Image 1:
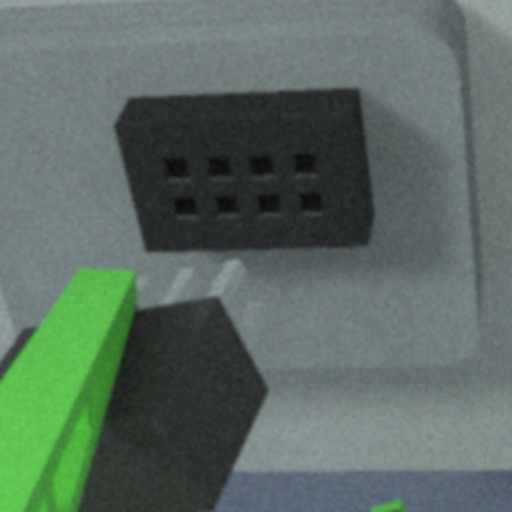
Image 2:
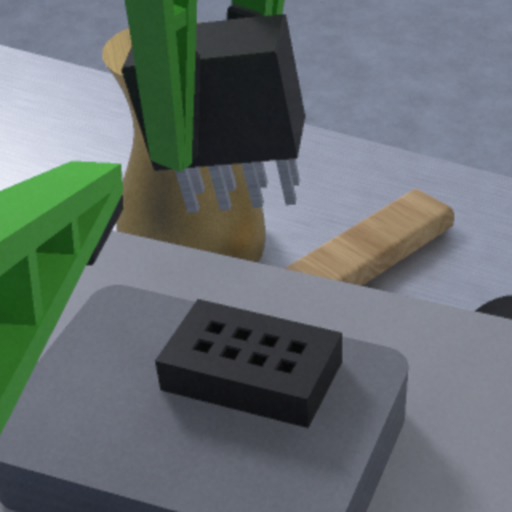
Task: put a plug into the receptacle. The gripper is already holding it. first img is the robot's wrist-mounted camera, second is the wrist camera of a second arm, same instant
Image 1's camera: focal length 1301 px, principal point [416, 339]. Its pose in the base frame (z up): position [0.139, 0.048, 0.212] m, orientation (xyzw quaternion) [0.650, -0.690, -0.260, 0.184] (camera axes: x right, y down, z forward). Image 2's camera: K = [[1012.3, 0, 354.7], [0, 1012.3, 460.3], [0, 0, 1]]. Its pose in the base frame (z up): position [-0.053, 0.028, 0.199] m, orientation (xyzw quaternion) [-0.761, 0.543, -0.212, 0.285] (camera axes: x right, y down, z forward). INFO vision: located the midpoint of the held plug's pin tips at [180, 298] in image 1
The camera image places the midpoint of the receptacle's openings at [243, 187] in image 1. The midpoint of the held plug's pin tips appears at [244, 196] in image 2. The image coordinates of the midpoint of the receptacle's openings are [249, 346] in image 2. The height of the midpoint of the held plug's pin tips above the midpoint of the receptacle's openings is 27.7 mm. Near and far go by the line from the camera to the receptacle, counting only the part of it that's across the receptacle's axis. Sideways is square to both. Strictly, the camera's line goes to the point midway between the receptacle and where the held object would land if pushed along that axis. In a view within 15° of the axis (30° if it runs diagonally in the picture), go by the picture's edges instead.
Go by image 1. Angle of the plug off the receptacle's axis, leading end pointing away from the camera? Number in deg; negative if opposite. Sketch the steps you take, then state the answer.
If it were straight, the plug would be seen about 38° from end-on
It's seen about 45° from end-on
Its back end leans 45 - 38 = 7° away from the camera, so its leading end points towards the camera
Answer: -7

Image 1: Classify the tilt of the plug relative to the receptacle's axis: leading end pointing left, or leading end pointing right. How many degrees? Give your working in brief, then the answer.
Leading end at [180, 298]
10 mm back along its center line: [142, 364]
If it were straight, that would be at [155, 360]
The difference has a component of 11.3 px left
At about 11.0 px/mm, that's 11.3 / 11.0 = 1.0 mm
Its back end leans asin(1.0 / 10) = 6° that way, so its leading end points right
Answer: 6° right

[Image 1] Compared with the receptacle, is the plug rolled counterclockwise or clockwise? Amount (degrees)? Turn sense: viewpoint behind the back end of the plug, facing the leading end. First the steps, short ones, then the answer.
Across its leading end, its midline runs from [165, 272] to [194, 324]
Matched to the receptacle, that would run from [173, 271] to [187, 324]
So it's rolled about 15° counterclockwise
Answer: 15° counterclockwise

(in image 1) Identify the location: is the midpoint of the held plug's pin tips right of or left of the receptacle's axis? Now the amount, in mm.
2.0 mm left

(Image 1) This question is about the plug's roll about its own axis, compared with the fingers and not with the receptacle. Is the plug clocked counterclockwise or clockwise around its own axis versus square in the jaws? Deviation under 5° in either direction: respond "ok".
Counterclockwise

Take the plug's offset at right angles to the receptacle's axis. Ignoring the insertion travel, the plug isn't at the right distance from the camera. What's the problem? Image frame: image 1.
It's too close to the camera.

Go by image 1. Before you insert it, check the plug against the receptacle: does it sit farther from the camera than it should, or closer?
Closer
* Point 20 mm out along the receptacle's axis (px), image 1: [207, 283]
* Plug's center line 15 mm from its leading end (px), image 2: [221, 106]
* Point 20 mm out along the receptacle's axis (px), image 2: [241, 251]
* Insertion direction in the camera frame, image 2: [-0.01, 0.66, 0.75]
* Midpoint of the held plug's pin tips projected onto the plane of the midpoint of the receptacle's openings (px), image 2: [255, 333]
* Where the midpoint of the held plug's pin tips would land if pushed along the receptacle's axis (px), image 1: [235, 161]

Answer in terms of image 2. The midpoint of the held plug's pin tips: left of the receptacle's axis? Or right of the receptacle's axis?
Right

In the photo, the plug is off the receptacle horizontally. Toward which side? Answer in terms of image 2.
The right side

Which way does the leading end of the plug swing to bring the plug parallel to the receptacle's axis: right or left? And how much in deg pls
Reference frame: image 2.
9° left

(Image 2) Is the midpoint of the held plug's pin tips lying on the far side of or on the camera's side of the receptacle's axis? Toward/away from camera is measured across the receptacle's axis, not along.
Far side
